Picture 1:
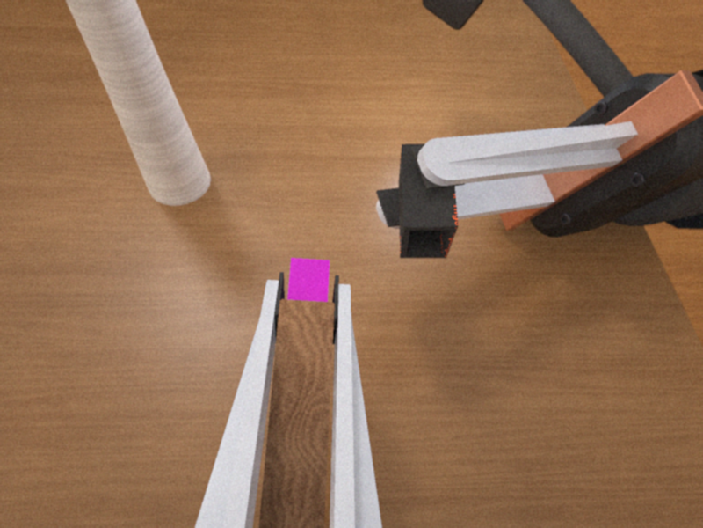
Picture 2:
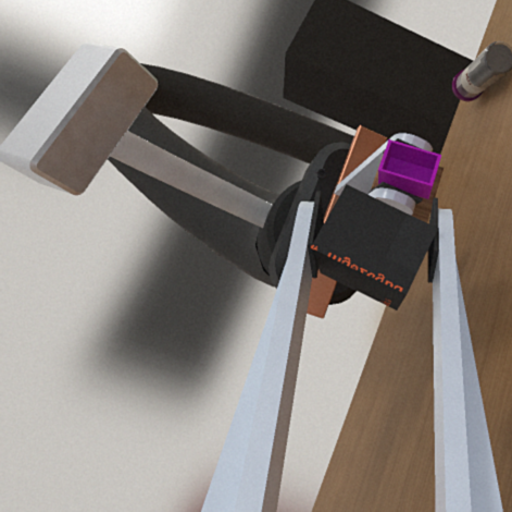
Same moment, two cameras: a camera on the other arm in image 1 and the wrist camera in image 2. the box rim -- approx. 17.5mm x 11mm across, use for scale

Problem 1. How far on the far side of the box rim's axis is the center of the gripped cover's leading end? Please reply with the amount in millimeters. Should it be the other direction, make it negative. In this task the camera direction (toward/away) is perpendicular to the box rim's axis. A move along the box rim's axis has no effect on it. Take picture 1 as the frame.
+4.4
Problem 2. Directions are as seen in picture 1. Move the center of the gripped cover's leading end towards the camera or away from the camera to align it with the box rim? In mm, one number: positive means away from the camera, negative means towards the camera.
-4.4
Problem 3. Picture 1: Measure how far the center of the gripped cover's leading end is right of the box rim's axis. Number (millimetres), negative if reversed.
+36.1
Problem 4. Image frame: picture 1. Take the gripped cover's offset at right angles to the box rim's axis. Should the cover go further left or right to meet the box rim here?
left
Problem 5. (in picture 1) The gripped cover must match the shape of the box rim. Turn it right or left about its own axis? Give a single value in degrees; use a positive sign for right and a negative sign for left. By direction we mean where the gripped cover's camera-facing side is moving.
+8.6
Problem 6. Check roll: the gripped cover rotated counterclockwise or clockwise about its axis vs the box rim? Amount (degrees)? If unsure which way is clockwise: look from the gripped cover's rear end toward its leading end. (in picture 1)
Clockwise, 8.6°
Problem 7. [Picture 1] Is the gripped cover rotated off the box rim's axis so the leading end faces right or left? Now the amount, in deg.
Right, 0.5°
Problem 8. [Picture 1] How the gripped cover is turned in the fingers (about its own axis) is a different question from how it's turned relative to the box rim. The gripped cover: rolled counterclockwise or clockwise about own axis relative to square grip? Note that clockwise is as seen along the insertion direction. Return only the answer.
Clockwise
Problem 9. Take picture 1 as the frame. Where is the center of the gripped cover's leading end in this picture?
(426, 243)
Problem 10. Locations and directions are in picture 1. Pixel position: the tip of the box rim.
(310, 269)
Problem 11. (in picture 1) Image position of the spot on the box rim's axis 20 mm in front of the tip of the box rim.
(314, 211)
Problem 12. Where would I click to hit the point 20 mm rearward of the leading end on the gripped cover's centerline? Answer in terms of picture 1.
(424, 190)
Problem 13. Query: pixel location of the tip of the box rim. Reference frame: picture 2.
(410, 162)
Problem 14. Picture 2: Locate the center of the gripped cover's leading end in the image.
(372, 265)
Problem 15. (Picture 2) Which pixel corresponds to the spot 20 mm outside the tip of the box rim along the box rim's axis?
(414, 134)
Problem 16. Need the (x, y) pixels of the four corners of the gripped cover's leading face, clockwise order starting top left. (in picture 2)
(348, 221), (422, 257), (396, 310), (320, 273)
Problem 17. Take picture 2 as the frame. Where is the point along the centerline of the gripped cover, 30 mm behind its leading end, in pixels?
(375, 238)
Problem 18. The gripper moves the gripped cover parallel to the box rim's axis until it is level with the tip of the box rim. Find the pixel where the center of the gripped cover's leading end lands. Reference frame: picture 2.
(372, 273)
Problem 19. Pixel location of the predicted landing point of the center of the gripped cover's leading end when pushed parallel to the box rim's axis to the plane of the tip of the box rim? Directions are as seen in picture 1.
(428, 276)
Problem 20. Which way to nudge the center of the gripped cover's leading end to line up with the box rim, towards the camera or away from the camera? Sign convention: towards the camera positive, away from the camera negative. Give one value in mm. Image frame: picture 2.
-35.3
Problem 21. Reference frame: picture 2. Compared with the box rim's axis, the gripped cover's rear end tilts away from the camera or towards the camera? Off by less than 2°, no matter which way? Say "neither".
neither
